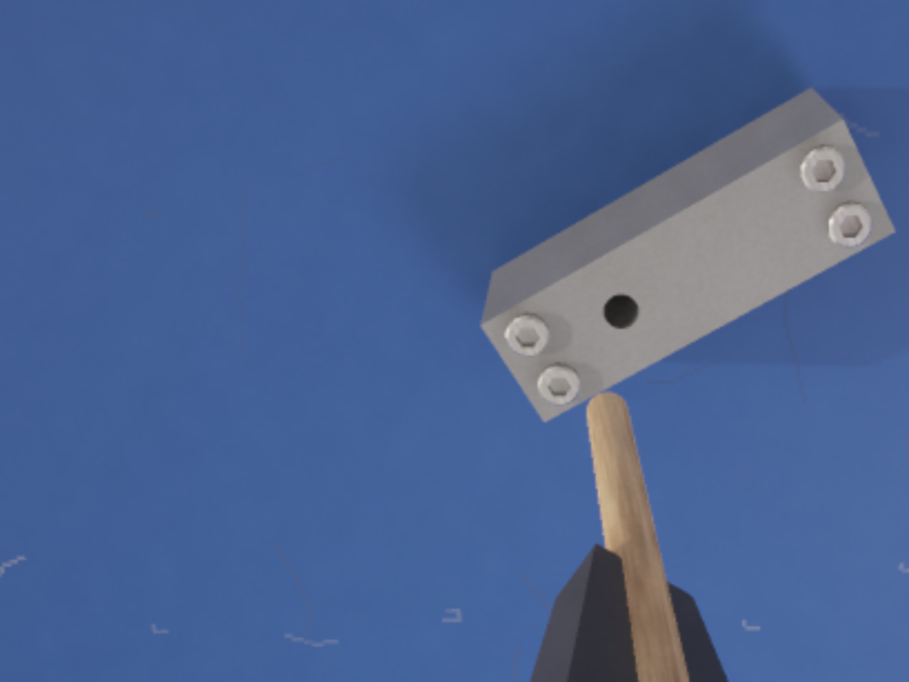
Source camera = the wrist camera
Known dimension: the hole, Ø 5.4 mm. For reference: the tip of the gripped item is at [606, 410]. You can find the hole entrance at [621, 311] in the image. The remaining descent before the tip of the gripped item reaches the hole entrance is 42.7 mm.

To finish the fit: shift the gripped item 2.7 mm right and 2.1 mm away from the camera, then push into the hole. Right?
Not yet. Tilt the gripped item's back end 3° left, pivoting on its tip. Then make that move, and push it straight in.
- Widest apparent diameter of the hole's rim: 36 px
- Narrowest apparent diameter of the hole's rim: 34 px
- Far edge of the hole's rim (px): [622, 328]
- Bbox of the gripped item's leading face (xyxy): [590, 394, 623, 425]
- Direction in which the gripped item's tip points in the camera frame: [-0.09, -0.45, 0.89]
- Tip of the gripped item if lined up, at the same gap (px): [630, 424]
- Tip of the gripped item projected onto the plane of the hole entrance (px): [602, 299]
